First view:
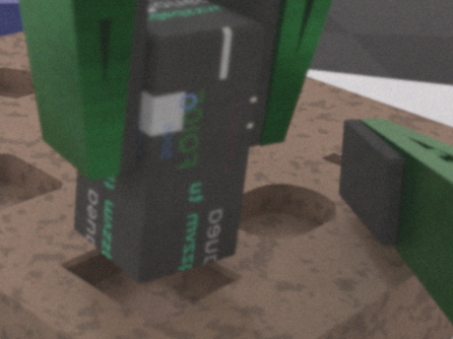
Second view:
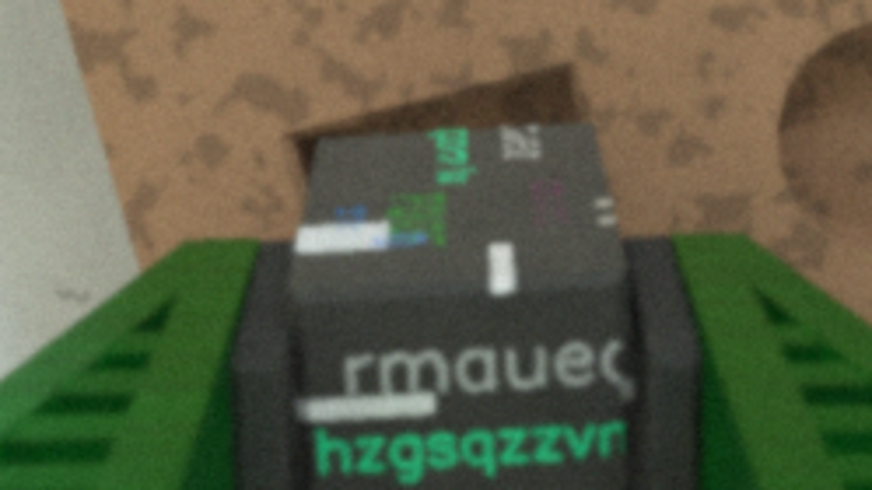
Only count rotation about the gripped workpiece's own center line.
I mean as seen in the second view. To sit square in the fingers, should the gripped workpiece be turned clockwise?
Yes
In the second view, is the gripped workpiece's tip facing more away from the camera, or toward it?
Away
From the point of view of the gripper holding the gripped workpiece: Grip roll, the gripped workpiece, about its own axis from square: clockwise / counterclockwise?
Counterclockwise
